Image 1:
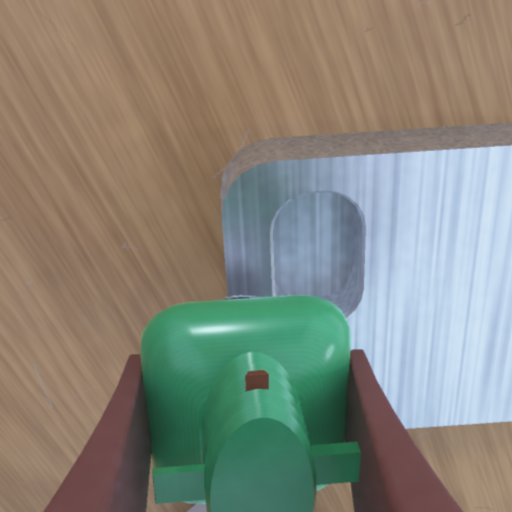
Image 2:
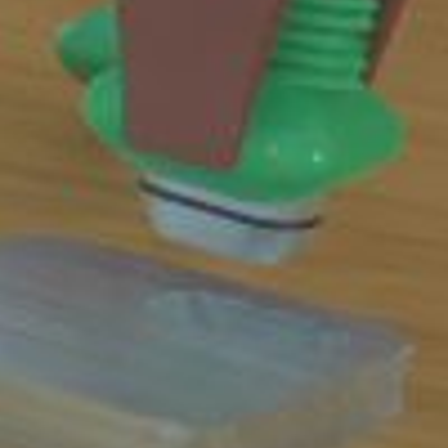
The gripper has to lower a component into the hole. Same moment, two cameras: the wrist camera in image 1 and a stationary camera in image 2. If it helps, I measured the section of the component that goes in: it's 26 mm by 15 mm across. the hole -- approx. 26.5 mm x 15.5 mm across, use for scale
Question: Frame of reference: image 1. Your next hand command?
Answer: Tilt the component's tail end 3° left, pivoting on its leading end. Move the component 16.0 mm right and 10.8 mm to the near side. Then push it straight in.

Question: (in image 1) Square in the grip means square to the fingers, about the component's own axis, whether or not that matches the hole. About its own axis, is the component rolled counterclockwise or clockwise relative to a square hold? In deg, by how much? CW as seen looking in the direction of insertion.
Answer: 0°

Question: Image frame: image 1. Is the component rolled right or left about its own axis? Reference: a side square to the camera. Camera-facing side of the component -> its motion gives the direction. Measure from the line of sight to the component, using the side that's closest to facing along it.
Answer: Right
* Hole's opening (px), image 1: (318, 262)
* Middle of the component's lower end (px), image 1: (238, 342)
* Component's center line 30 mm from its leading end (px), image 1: (255, 459)
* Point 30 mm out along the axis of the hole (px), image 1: (343, 368)
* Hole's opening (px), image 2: (248, 320)
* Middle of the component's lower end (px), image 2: (223, 241)
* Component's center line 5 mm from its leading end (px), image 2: (229, 206)
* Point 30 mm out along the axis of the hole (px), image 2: (283, 100)
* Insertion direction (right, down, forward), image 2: [-0.13, 0.96, 0.26]
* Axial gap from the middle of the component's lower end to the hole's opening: 5.5 mm
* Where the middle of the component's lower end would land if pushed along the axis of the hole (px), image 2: (217, 279)
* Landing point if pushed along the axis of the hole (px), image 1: (237, 324)

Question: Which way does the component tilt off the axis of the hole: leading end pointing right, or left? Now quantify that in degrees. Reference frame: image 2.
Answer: 0°
